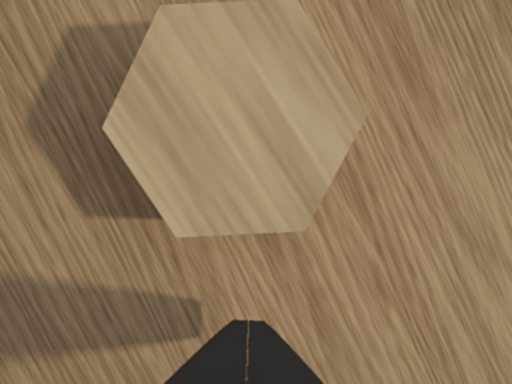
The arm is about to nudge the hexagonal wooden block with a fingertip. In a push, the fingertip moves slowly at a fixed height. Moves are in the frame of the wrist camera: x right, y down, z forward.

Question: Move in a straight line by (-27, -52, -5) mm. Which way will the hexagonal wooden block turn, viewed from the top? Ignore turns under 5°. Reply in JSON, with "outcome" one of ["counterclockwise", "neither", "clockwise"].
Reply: {"outcome": "clockwise"}

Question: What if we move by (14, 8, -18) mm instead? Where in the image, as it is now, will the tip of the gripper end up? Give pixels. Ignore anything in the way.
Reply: (290, 383)

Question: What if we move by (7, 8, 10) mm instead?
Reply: (266, 350)

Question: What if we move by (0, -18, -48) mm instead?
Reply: (243, 332)

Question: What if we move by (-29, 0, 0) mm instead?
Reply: (165, 338)

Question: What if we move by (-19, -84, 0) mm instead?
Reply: (194, 98)
